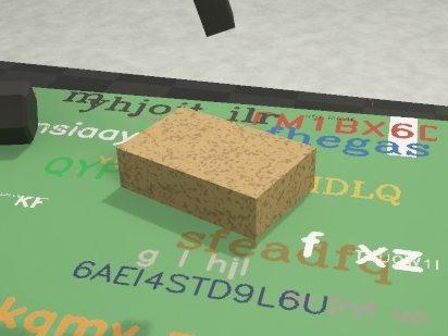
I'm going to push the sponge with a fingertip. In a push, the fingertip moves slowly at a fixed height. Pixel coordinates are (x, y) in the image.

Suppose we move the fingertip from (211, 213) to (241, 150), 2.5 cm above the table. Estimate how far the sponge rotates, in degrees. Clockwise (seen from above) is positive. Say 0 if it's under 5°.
-38
